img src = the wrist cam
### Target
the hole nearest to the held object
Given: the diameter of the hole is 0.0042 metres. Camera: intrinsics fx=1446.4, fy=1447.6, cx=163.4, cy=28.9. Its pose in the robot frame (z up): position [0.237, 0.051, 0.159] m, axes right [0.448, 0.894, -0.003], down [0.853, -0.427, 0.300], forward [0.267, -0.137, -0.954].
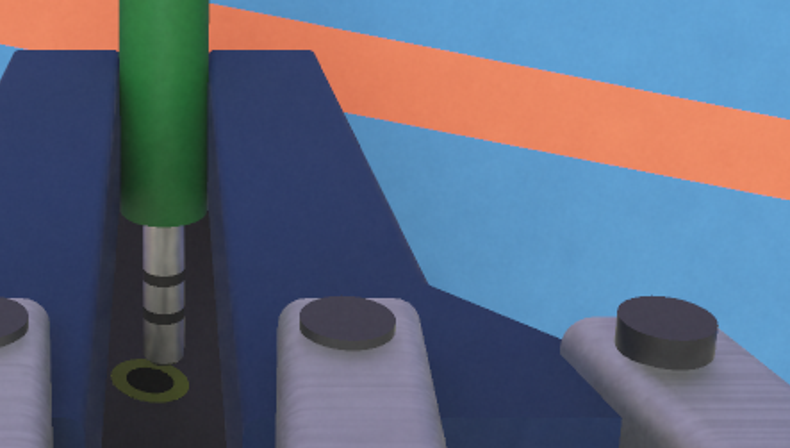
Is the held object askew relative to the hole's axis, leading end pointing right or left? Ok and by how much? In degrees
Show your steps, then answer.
Leading end at [163, 359]
30 mm back along its center line: [163, 26]
If it were straight, that would be at [217, 33]
The difference has a component of 53.7 px left
At about 12.37 px/mm, that's 53.7 / 12.37 = 4.3 mm
Its rear end leans asin(4.3 / 30) = 8° that way, so its leading end points right
Answer: 8° right
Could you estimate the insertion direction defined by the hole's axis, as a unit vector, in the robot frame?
[0.82, -0.57, 0.00]
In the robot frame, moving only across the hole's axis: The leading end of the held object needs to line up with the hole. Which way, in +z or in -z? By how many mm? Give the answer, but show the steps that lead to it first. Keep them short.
Move right ≈ -0.9 mm, along [0.57, 0.82, 0.08]
Move away from the camera ≈ -0.1 mm, along [0.04, 0.06, -1.00]
z: -0.9 × 0.08 + -0.1 × -1.0 = 0.0 mm
Answer: 0.0 mm
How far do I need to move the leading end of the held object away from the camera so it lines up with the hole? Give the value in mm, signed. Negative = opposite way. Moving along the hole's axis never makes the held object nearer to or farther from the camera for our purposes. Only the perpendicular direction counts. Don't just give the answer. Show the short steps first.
Leading end at [163, 359], hole at [150, 380]
Gap along the axis ≈ 2.2 mm
Pushed straight in, it lands at [160, 381]
Its miss has a component of 0.8 px away from the camera
Scale that way ≈ 6.05 px/mm
Offset = 0.8 / 6.05 = 0.1 mm
Answer: -0.1
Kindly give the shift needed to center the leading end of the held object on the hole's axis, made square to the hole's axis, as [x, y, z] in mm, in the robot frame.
[-0.5, -0.7, 0.1]
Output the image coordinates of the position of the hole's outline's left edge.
[126, 376]
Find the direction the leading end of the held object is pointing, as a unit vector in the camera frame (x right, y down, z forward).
[0.00, 0.96, 0.28]
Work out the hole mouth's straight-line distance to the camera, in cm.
13.0 cm
